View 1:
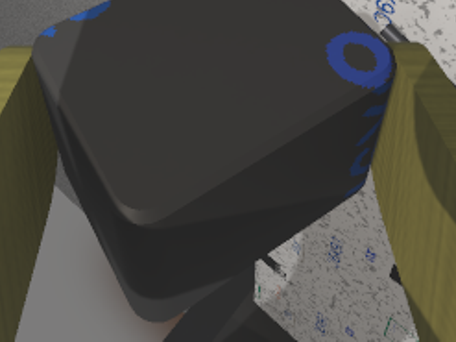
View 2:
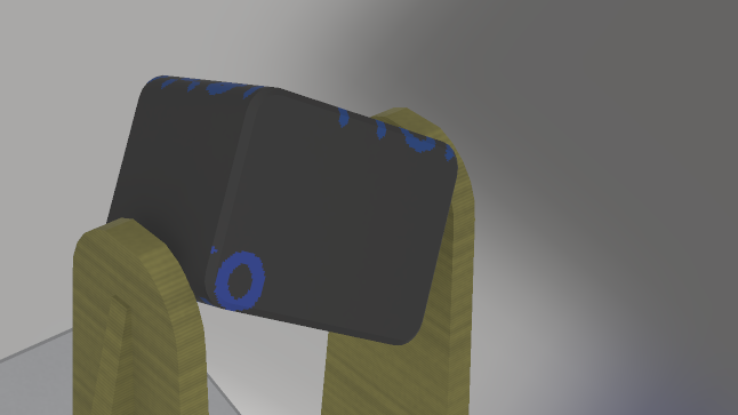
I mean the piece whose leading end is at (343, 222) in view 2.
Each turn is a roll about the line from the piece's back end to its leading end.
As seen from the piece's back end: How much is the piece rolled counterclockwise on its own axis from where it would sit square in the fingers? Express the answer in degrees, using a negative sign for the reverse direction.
+32
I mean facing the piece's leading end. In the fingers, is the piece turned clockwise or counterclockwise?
clockwise
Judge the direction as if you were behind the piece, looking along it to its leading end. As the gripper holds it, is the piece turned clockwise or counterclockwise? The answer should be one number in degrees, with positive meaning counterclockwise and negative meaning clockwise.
+32
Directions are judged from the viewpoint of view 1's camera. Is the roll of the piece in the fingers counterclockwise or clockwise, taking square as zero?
counterclockwise
